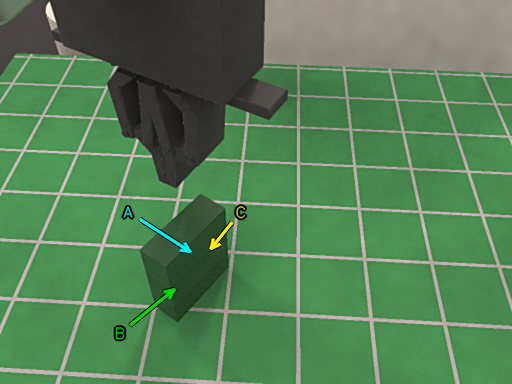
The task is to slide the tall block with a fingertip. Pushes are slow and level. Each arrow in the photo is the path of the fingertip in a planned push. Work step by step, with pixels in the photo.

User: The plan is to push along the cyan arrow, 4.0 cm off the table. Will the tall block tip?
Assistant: Center of mass: (188, 259)
Path: (140, 219) to (189, 251)
The push is 4.0 cm up, and the edge of the base is 1.0 cm past the center of mass.
Tipping takes table friction over about 0.2, and most tables have more.
Answer: Yes.
